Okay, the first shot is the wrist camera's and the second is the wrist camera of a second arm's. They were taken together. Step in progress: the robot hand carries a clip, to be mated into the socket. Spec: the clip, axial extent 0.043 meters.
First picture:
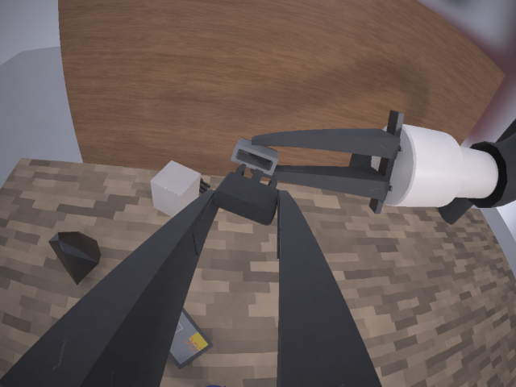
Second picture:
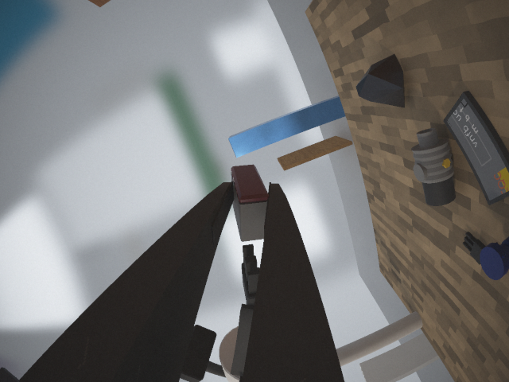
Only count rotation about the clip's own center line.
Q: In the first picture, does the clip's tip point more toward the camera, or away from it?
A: away
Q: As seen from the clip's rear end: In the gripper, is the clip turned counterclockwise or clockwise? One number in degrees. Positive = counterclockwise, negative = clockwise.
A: -20.3
